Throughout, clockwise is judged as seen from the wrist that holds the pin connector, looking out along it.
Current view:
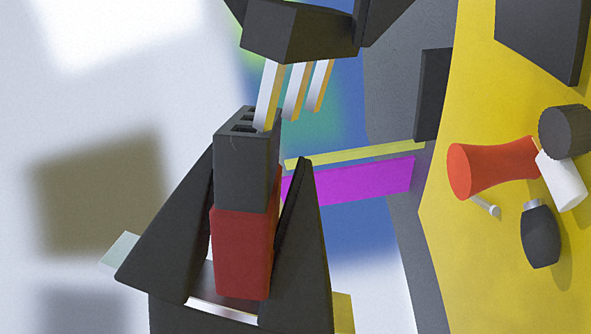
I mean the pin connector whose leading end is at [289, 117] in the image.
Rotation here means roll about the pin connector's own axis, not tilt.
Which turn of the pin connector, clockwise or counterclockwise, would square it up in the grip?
counterclockwise
